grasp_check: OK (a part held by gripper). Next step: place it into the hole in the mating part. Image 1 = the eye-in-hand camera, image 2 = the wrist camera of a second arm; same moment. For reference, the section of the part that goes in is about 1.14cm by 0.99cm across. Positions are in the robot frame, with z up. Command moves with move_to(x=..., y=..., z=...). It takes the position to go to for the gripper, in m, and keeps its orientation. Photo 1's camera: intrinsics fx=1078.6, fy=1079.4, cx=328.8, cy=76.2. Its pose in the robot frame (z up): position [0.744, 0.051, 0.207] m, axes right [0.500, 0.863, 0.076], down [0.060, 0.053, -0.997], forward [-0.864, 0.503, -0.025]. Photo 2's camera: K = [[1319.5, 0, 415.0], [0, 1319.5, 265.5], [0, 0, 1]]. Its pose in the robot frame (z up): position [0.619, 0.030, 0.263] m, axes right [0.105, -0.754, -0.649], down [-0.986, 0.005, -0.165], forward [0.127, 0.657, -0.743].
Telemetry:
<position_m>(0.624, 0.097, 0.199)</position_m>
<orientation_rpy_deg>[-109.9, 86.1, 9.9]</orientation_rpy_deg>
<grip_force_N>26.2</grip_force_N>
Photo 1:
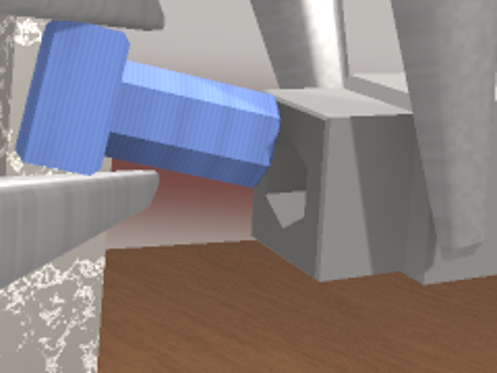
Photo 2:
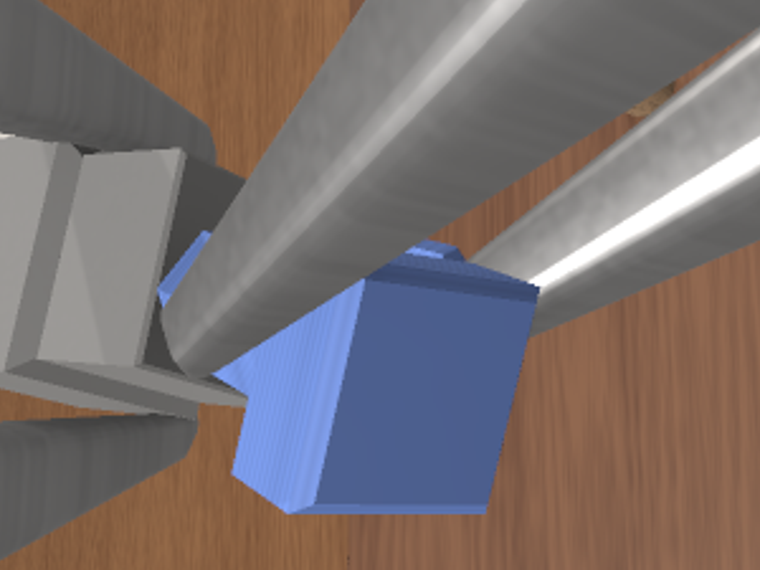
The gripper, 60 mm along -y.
move_to(x=0.624, y=0.037, z=0.199)
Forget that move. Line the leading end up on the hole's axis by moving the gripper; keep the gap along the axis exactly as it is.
move_to(x=0.625, y=0.097, z=0.194)
